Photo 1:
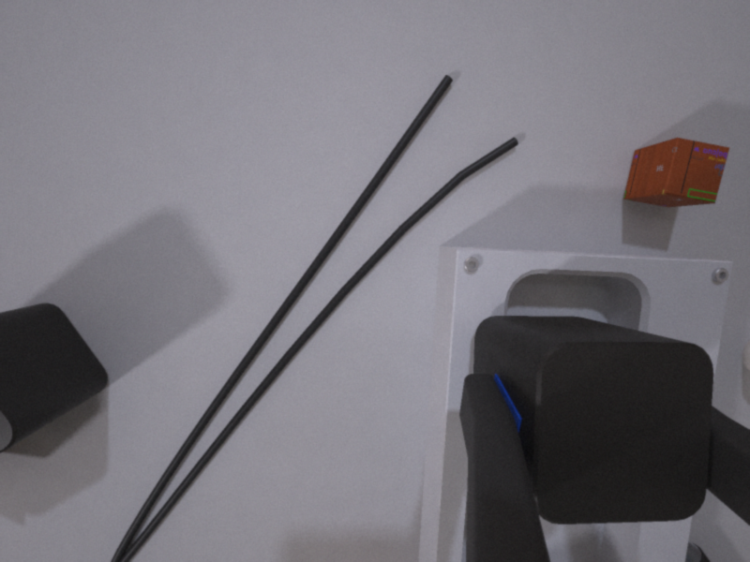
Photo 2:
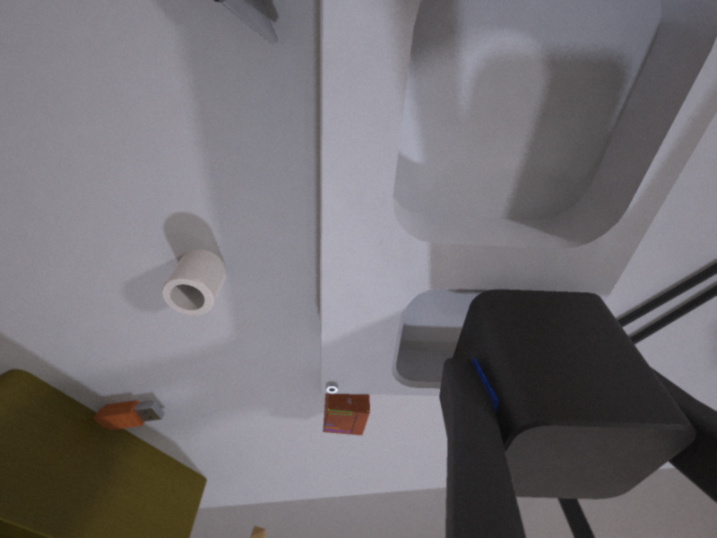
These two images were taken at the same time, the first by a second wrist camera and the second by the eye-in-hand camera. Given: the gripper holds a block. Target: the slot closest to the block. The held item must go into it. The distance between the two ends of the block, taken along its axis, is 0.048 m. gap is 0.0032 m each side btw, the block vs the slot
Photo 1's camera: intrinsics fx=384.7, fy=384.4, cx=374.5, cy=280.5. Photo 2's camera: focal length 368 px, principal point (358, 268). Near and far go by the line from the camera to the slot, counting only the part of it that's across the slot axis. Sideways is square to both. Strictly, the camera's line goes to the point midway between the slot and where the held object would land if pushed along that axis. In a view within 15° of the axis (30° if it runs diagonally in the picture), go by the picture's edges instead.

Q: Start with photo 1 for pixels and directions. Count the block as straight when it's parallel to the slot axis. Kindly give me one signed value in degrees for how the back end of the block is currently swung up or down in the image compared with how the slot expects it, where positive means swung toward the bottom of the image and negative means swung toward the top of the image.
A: -4°

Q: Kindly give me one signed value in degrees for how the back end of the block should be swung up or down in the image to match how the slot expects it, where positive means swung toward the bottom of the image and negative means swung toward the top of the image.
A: +4°

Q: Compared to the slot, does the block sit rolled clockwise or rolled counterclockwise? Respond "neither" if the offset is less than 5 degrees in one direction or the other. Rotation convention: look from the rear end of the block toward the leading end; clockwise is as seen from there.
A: neither

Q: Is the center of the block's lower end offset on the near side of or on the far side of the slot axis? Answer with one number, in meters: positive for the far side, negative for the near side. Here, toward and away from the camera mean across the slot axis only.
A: -0.009

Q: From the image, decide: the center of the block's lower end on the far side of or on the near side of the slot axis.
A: Near side

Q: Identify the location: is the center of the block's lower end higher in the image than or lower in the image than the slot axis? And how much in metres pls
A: Lower, 0.019 m

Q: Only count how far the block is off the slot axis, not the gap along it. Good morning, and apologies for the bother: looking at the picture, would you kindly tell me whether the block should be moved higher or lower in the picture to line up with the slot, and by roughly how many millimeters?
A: Higher, by 19 mm
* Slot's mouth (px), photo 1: (574, 343)
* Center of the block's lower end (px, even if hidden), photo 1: (533, 377)
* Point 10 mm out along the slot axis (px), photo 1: (589, 351)
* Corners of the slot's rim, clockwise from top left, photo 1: (512, 272), (649, 278), (631, 410), (500, 407)
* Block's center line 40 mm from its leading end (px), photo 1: (604, 421)
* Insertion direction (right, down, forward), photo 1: [-0.04, -0.12, 0.99]
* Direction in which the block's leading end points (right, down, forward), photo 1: [-0.07, -0.05, 1.00]
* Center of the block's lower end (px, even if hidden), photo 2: (520, 334)
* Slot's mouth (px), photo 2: (465, 344)
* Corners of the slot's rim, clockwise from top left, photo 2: (410, 291), (552, 297), (509, 387), (393, 384)
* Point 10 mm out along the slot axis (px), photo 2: (472, 364)
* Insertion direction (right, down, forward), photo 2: [-0.02, -0.58, 0.82]
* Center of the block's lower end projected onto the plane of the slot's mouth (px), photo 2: (515, 324)
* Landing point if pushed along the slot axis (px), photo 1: (527, 372)

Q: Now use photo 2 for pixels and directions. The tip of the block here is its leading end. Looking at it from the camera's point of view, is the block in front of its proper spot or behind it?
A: front

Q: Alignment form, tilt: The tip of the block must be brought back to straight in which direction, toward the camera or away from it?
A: The tip must be brought back 3° away from the camera.

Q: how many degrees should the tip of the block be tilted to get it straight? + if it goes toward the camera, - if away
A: -3°
